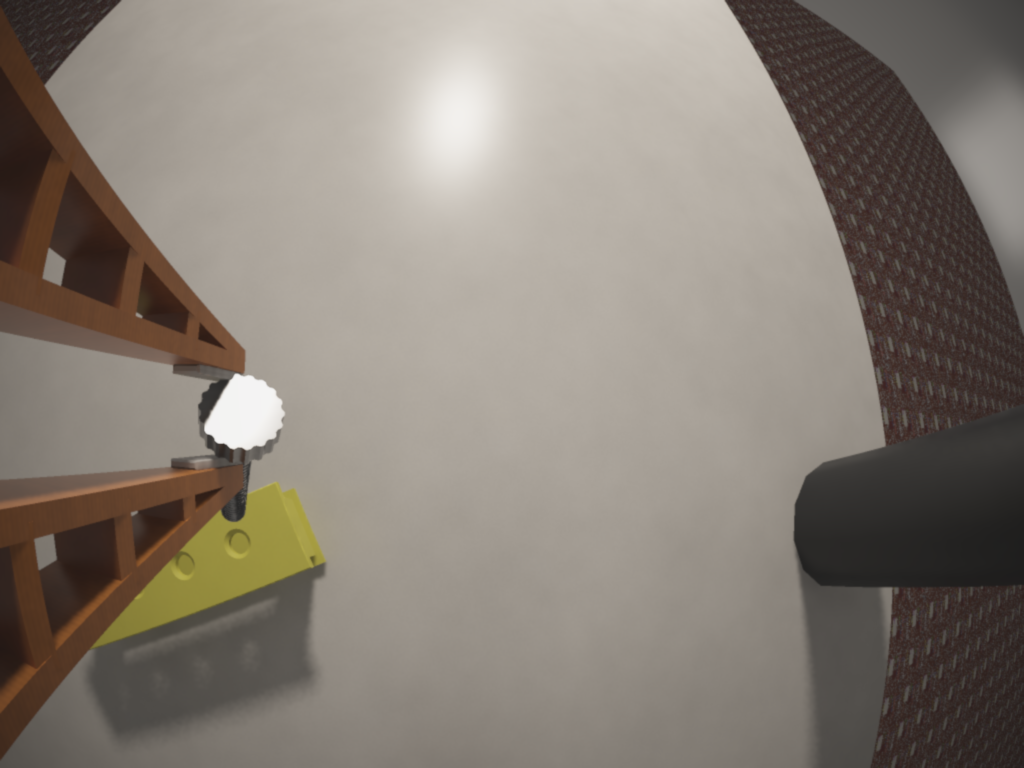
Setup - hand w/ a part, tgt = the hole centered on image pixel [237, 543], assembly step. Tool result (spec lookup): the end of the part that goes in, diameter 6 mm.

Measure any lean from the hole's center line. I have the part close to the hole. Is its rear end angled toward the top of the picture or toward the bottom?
Top
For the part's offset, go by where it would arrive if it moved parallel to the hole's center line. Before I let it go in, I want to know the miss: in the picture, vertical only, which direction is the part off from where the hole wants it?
Up
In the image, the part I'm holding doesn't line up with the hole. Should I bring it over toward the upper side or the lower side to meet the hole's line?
lower
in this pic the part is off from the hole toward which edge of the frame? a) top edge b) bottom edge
a
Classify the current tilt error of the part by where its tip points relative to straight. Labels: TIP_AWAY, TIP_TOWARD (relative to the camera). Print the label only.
TIP_AWAY
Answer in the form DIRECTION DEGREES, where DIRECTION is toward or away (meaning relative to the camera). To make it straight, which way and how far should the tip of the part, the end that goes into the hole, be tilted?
toward 22.5
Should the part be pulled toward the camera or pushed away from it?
pushed
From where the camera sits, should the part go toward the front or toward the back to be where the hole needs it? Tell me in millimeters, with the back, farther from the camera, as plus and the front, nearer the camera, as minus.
+14.1 mm
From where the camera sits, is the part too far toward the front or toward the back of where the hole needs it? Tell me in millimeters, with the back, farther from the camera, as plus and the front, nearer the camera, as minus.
-14.1 mm
